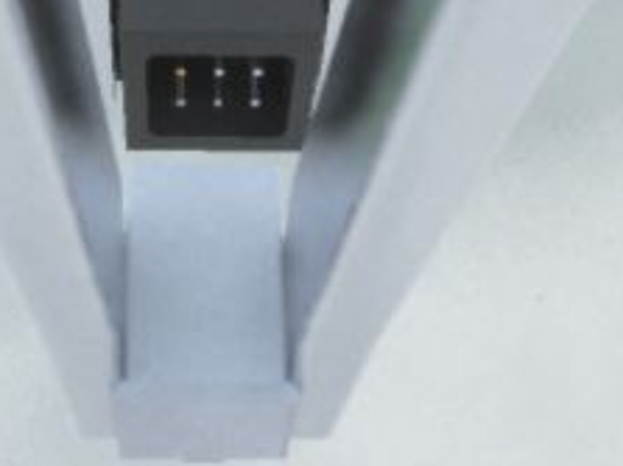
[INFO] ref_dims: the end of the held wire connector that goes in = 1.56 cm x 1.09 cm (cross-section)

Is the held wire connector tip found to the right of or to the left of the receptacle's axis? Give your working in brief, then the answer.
Tip at (202, 198), receptacle at (218, 98)
Gap along the axis ≈ 14.3 mm
Pushed straight in, it lands at (201, 94)
Its miss has a component of 16.8 px left
Scale that way ≈ 9.0 px/mm
Offset = 16.8 / 9.0 = 1.9 mm
Final answer: left

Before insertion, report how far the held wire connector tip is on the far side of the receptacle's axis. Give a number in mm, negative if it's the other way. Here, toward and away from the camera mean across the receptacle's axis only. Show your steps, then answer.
Tip at (202, 198), receptacle at (218, 98)
Gap along the axis ≈ 14.3 mm
Pushed straight in, it lands at (201, 94)
Its miss has a component of 4.3 px to the near side
Scale that way ≈ 7.15 px/mm
Offset = 4.3 / 7.15 = 0.6 mm
Final answer: -0.6

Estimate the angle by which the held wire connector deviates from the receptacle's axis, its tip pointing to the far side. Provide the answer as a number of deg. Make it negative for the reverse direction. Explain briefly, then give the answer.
If it were straight, the held wire connector would be seen about 49° from end-on
It's seen about 49° from end-on
Its back end leans 49 - 49 = 0°
Final answer: 0

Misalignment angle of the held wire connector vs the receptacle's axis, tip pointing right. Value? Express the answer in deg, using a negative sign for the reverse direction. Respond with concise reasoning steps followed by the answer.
Tip at (202, 198)
20 mm back along its center line: (204, 360)
If it were straight, that would be at (204, 360)
The difference has a component of 0.1 px left
At about 10.04 px/mm, that's 0.1 / 10.04 = 0.0 mm
Its back end leans asin(0.0 / 20) = 0° that way
Final answer: 0

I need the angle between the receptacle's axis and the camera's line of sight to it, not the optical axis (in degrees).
44 degrees

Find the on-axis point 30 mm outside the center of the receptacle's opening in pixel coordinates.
(222, 326)

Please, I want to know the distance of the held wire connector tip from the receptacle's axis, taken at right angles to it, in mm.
2.0 mm
